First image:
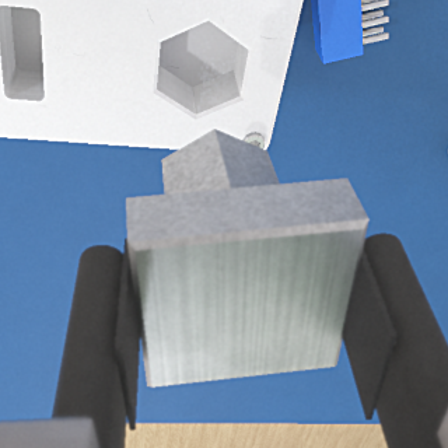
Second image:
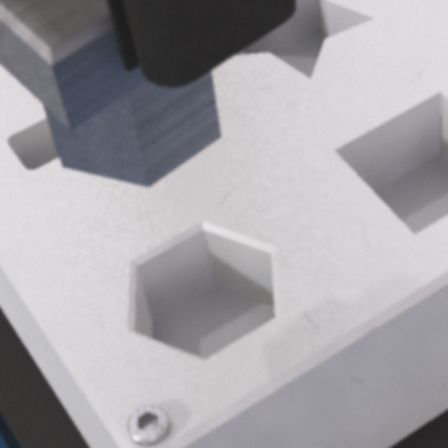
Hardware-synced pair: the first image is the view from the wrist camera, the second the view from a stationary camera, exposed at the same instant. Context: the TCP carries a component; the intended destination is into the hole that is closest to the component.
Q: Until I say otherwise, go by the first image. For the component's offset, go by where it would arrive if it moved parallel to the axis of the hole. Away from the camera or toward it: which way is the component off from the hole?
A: away
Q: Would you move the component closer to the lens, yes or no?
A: Yes
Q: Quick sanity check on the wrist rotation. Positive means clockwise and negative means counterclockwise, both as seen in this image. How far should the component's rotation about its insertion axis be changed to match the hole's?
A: 8°
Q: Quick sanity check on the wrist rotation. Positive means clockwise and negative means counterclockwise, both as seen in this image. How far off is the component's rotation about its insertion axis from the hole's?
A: -8°
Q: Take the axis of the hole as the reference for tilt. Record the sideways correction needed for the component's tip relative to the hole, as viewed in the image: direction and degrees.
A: Right, 3°
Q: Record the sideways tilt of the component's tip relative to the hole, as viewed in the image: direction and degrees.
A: Left, 3°
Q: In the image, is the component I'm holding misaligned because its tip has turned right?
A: No
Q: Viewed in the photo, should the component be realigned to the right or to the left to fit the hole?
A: Right
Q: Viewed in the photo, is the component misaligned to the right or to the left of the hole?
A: Left
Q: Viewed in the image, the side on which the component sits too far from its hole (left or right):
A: Left
